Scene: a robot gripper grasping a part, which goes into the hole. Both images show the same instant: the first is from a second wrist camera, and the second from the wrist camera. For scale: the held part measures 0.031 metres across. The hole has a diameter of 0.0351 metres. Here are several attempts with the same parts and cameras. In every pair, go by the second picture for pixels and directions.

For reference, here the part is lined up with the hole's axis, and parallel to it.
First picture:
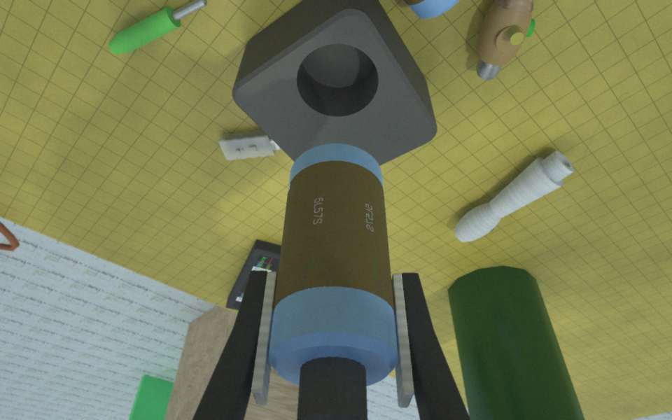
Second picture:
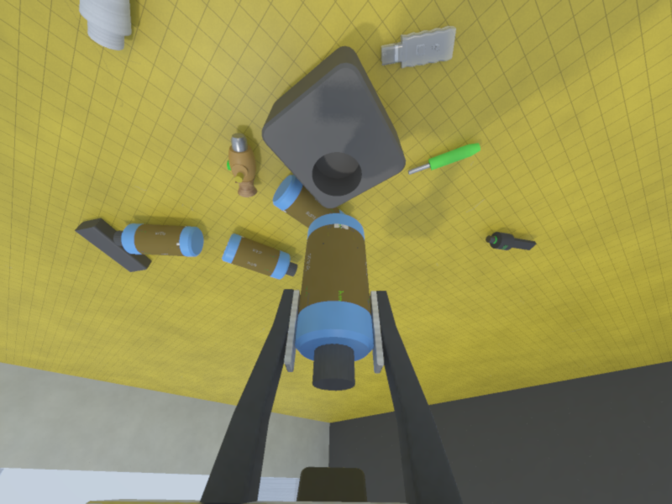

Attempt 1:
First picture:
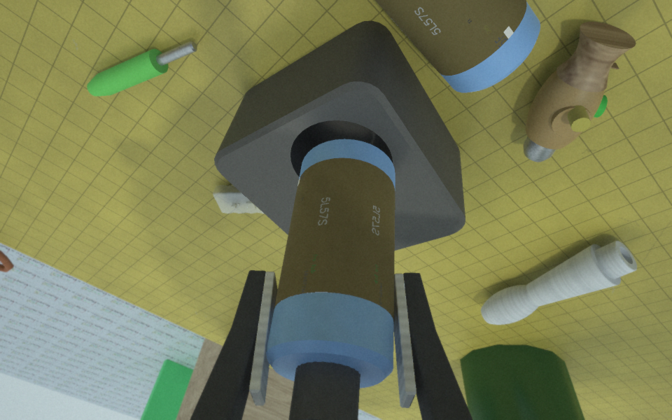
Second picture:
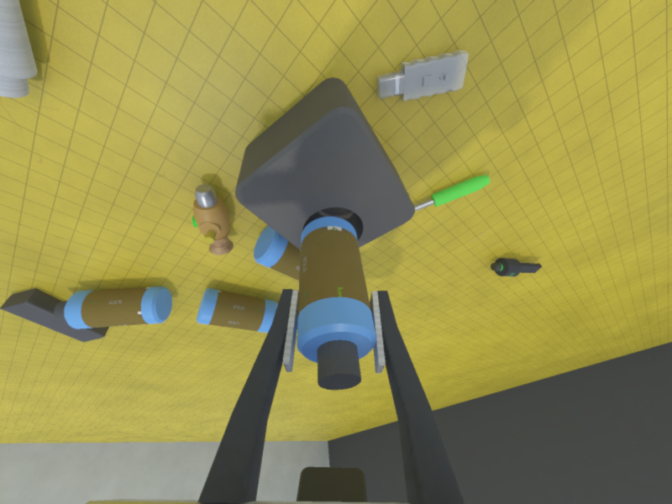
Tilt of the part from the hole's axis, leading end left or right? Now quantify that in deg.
2° right
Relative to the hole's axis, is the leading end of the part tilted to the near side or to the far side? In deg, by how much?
4° to the far side
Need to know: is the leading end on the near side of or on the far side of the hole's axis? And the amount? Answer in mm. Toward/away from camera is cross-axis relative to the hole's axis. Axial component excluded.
0 mm
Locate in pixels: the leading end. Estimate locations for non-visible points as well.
(328,236)
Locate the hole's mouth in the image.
(333,231)
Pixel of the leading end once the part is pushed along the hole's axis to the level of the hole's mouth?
(328,232)

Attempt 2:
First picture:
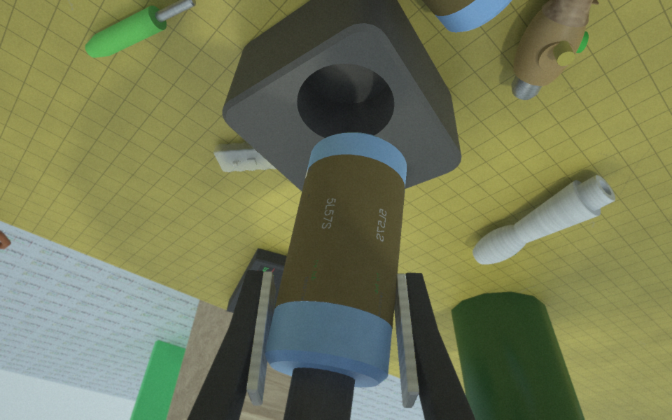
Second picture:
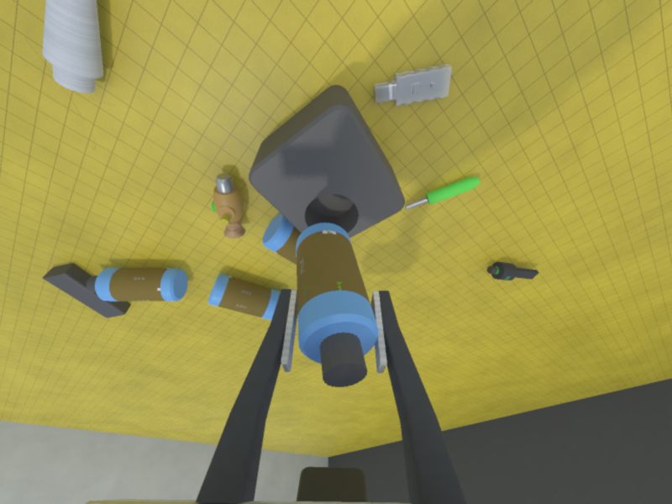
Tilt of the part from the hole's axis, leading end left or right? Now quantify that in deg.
6° left
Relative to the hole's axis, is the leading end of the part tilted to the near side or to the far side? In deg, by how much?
8° to the far side
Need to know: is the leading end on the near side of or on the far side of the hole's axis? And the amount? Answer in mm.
0 mm
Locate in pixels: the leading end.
(323,244)
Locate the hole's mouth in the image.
(331,217)
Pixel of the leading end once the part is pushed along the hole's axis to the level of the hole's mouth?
(323,216)

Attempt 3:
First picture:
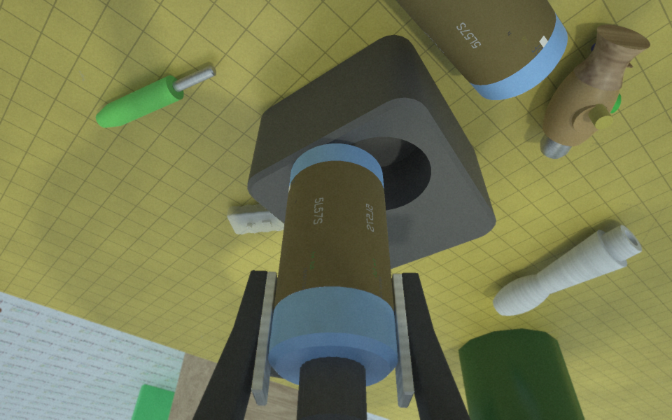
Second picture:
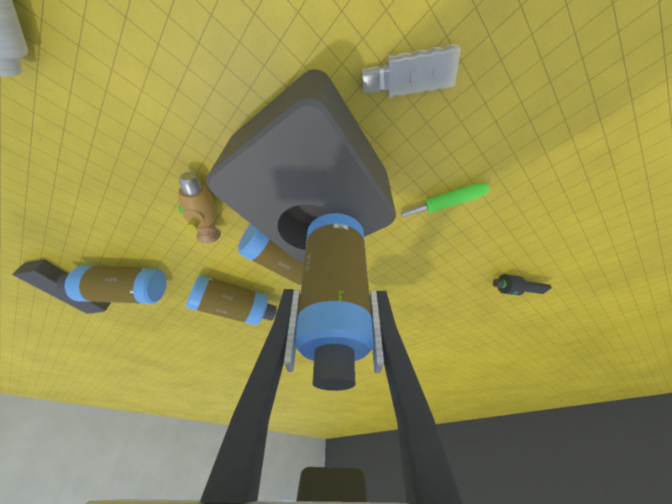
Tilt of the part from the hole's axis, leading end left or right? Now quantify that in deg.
0°
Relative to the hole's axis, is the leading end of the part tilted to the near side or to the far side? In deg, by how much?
0°
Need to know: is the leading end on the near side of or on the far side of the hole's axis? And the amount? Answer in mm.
0 mm
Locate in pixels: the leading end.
(335,232)
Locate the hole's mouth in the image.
(309,229)
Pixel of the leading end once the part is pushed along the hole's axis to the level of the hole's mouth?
(335,231)
